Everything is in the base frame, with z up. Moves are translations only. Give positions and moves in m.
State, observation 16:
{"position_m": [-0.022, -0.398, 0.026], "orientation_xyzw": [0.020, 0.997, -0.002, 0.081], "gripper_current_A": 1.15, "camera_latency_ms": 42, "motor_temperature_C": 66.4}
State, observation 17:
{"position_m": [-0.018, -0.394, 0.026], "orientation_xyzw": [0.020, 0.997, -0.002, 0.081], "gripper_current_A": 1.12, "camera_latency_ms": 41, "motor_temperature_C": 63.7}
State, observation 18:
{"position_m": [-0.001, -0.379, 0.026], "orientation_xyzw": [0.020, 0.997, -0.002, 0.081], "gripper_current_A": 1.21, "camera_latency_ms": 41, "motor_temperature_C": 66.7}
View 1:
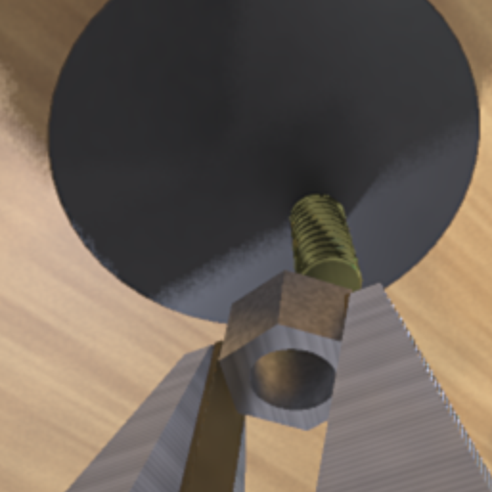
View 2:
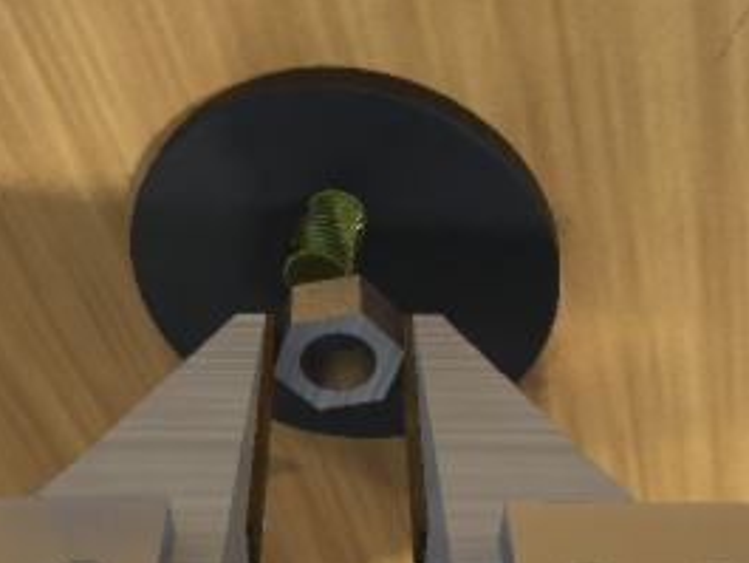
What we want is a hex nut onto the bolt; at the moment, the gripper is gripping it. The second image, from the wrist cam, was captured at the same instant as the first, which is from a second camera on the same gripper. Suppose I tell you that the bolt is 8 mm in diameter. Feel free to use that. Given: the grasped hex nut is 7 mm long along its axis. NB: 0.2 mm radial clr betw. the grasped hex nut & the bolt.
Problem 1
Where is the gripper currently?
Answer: [-0.001, -0.379, 0.026]

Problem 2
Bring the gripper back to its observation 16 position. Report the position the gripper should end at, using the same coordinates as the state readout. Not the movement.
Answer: [-0.022, -0.398, 0.026]

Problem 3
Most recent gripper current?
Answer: 1.21 A

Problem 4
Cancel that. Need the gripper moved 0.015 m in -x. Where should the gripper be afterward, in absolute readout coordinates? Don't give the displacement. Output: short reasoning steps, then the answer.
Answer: Now at [-0.001, -0.379, 0.026]
Move by [-0.015, 0.000, 0.000]
x: -0.001 - 0.015 = -0.016
y: -0.379 + 0.000 = -0.379
z: 0.026 + 0.000 = 0.026
So: [-0.016, -0.379, 0.026]
